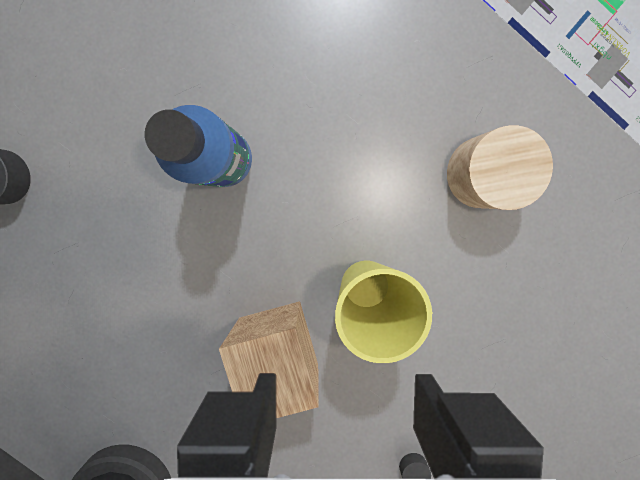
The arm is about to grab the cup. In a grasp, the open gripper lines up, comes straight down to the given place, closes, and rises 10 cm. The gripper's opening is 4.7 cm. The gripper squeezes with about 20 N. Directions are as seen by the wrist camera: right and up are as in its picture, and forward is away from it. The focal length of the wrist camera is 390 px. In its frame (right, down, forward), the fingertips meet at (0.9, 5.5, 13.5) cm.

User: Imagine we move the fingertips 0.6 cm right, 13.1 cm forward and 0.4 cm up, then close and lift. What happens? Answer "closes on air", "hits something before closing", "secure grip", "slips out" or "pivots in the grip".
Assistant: secure grip

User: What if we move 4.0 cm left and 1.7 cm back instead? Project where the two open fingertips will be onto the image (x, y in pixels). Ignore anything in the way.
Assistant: (137, 422) and (293, 423)

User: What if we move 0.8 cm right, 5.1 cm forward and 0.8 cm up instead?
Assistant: (305, 338) and (403, 338)

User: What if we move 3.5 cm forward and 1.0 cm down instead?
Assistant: (285, 389) and (393, 389)

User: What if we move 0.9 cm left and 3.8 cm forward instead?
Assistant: (265, 364) and (371, 365)

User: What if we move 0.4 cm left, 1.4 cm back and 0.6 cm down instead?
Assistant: (257, 435) and (409, 436)
